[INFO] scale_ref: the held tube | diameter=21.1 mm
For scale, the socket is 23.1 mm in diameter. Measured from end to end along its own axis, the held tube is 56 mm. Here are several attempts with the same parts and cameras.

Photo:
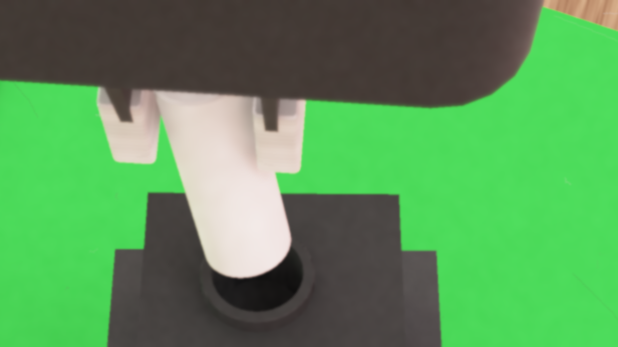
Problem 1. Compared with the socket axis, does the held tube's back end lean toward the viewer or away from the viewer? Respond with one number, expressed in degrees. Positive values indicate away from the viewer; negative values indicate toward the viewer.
10
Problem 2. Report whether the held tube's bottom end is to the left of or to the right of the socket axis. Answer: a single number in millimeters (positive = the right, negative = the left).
-2.1
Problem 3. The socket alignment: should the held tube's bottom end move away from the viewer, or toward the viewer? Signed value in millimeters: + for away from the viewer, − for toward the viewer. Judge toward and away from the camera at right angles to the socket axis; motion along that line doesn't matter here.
-0.4
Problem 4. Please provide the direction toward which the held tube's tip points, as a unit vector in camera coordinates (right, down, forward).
[0.13, 0.64, 0.75]

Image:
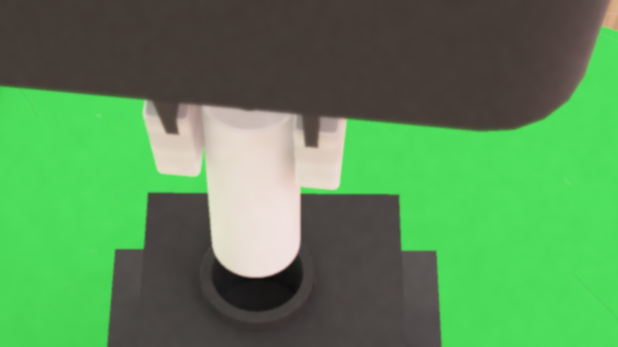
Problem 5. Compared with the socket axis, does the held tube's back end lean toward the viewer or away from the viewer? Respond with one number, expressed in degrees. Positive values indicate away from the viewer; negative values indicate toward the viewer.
0
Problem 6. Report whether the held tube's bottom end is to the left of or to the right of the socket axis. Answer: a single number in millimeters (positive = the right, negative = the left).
0.0
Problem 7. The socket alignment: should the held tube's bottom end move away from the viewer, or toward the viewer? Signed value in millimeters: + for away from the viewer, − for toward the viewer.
0.0
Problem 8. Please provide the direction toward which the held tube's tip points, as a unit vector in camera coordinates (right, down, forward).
[-0.03, 0.53, 0.85]

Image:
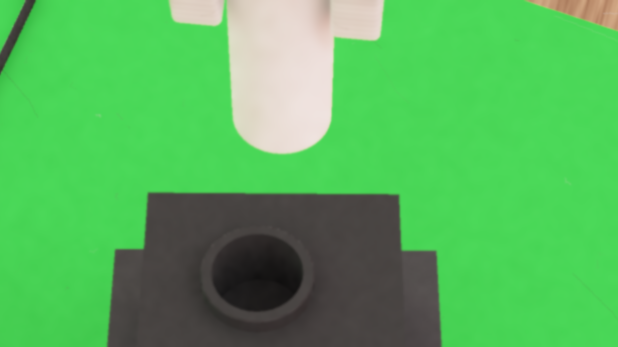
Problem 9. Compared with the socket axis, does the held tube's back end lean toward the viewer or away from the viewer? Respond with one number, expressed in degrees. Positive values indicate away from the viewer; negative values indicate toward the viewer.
0
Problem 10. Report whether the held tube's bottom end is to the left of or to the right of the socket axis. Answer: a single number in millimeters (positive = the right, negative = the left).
6.6
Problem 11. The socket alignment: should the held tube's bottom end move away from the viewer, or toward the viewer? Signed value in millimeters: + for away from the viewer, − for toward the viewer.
-0.6
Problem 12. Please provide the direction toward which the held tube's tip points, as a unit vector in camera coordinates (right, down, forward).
[-0.03, 0.53, 0.85]

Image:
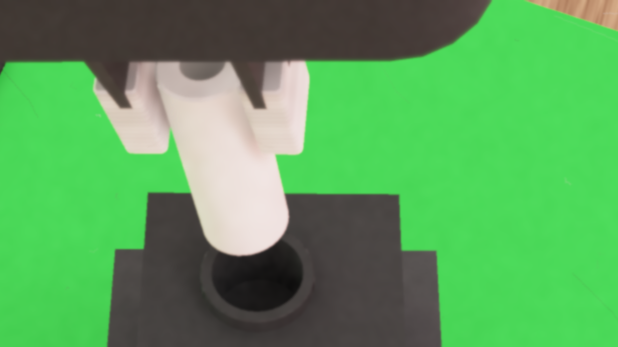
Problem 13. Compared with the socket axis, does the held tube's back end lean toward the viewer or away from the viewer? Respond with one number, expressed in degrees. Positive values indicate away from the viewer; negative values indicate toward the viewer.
3
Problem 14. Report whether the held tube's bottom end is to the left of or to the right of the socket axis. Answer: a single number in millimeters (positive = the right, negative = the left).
-2.3
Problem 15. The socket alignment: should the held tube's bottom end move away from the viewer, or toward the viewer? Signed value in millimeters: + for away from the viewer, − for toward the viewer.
-6.6
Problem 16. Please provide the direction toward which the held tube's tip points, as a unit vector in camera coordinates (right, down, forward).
[0.10, 0.56, 0.82]

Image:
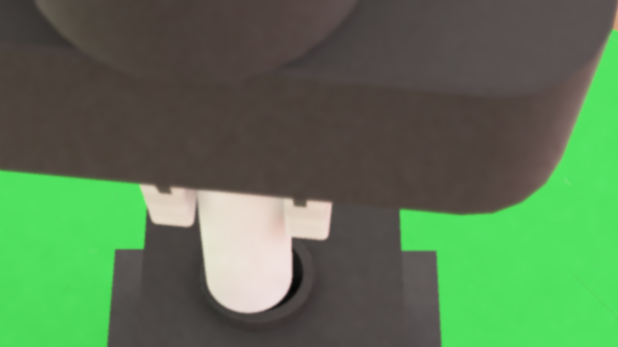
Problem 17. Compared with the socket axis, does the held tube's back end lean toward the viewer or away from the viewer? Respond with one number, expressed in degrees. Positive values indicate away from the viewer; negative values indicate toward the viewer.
-3
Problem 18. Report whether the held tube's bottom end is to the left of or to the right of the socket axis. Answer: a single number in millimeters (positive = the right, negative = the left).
-2.1
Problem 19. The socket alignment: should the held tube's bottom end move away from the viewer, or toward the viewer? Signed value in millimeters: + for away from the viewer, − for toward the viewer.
1.2
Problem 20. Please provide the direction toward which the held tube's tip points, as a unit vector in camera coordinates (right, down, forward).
[-0.03, 0.47, 0.88]

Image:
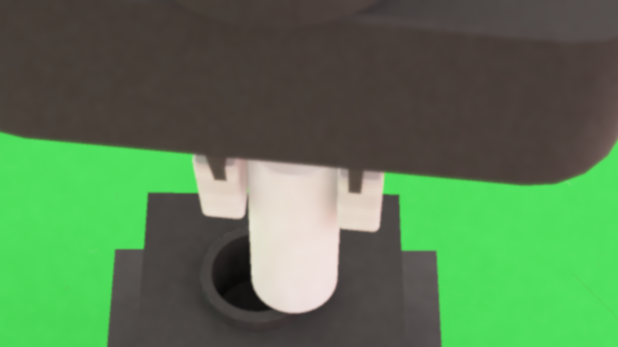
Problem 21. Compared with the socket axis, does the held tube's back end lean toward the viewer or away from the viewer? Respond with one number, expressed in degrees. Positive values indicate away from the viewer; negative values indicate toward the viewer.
0
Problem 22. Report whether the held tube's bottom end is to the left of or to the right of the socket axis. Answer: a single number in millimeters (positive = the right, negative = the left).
9.2
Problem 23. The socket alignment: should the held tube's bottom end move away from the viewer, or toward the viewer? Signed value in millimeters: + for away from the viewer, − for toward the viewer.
2.1
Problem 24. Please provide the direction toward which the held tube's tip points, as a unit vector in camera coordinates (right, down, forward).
[-0.03, 0.53, 0.85]
